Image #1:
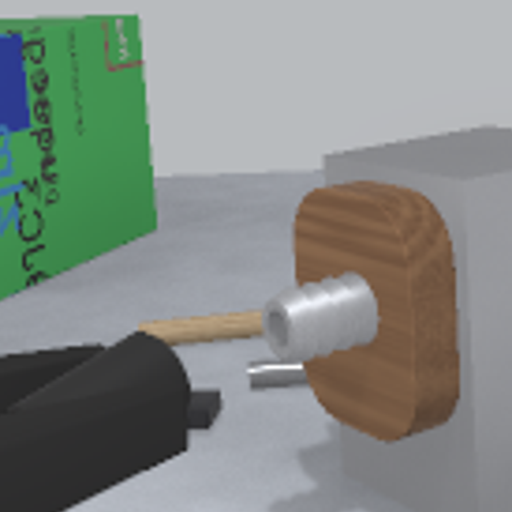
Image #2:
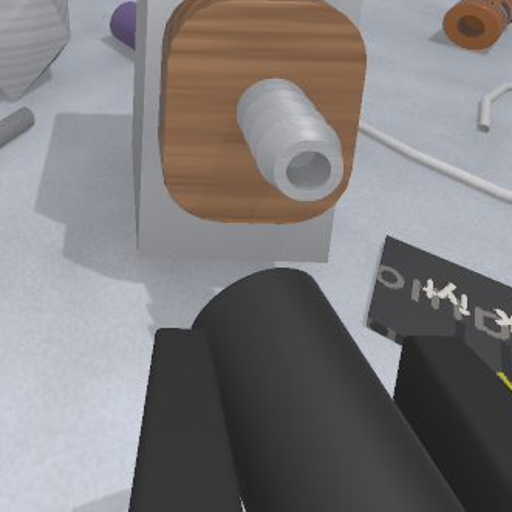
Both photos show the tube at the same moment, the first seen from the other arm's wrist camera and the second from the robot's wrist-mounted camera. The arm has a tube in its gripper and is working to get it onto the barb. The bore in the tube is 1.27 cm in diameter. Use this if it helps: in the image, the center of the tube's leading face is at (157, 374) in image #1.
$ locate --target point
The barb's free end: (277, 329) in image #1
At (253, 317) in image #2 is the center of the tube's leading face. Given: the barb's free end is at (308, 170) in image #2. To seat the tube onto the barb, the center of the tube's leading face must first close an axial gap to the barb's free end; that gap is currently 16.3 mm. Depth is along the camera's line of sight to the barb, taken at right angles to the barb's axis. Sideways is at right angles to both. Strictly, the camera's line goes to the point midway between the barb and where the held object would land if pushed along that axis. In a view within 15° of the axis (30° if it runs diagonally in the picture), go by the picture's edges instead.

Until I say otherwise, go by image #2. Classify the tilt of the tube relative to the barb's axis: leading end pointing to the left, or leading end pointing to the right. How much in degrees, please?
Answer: 9 degrees left
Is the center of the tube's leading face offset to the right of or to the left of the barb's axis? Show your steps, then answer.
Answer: Leading end at (253, 317), barb at (308, 170)
Gap along the axis ≈ 16.3 mm
Pushed straight on, it lands at (221, 208)
Its miss has a component of 95.6 px to the left
Scale that way ≈ 7.19 px/mm
Offset = 95.6 / 7.19 = 13.3 mm
So: Left
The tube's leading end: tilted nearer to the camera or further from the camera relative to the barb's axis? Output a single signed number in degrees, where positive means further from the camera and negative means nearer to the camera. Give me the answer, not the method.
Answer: -16
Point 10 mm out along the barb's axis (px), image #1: (224, 343)
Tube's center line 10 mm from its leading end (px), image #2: (311, 434)
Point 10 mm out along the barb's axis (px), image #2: (341, 225)
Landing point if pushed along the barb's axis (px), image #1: (243, 351)
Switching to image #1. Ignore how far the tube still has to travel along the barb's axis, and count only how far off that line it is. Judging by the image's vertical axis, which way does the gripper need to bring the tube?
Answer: Up
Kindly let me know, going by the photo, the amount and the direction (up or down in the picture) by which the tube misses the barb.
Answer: Down, 2.0 mm
